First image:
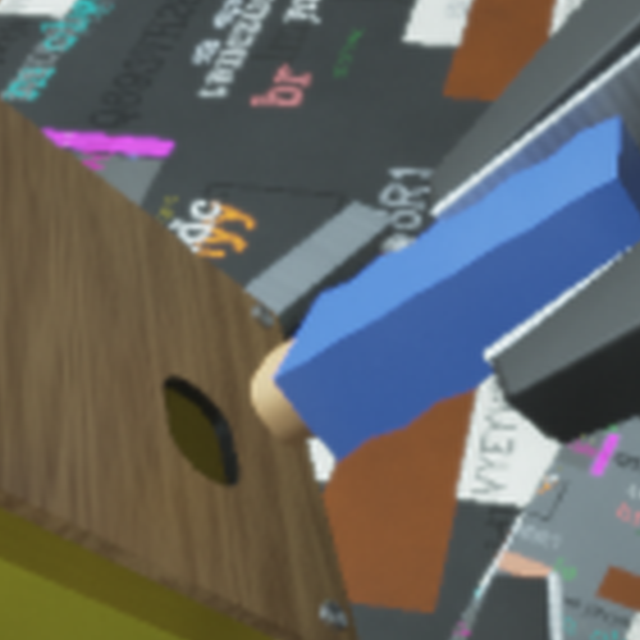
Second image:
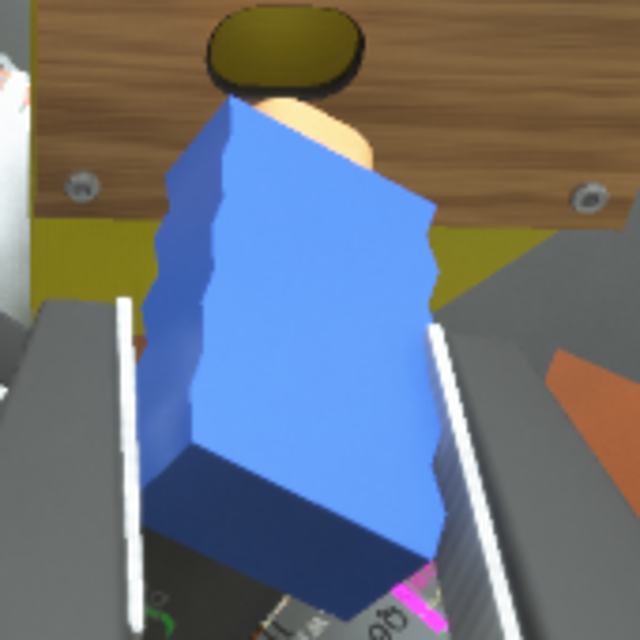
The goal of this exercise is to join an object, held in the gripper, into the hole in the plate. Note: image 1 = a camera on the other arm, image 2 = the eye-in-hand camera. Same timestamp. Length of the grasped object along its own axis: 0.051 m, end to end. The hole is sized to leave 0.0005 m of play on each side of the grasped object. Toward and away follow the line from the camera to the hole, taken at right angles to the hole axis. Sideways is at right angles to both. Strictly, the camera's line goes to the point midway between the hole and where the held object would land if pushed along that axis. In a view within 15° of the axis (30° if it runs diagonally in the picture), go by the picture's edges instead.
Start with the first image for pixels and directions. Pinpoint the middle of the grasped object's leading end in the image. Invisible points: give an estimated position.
x=283, y=400

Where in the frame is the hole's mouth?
x=202, y=430

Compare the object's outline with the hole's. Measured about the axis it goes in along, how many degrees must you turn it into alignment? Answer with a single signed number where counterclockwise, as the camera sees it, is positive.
+26.7 degrees

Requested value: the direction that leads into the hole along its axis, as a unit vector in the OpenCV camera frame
[-0.78, 0.53, 0.34]

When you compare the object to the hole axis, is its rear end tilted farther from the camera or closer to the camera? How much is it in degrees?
closer, 6.6°

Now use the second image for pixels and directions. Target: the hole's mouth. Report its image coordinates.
x=284, y=54

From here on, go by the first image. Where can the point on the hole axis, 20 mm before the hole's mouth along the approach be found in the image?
x=321, y=338

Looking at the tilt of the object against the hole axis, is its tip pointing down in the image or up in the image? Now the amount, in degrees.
up, 6.1°

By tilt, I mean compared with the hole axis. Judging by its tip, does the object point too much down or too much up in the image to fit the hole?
up

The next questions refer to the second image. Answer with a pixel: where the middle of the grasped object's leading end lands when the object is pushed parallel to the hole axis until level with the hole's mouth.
x=291, y=93

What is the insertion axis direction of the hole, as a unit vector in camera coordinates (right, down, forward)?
[0.06, -0.66, 0.75]

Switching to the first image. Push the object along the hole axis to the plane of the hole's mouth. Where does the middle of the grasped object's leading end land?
x=229, y=441

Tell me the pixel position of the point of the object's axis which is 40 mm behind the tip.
x=555, y=242

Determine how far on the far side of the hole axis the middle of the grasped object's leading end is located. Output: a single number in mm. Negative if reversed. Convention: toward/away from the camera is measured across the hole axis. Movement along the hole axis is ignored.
4.4

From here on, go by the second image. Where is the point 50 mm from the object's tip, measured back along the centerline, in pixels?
x=273, y=524

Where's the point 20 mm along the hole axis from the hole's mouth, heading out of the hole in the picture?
x=305, y=171

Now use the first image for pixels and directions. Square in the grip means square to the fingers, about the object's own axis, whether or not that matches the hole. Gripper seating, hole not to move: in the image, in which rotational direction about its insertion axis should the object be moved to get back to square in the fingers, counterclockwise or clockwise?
Counterclockwise

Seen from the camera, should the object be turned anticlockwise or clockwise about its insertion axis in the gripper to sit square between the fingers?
Anticlockwise

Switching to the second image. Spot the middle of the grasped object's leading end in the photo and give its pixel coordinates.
x=301, y=146
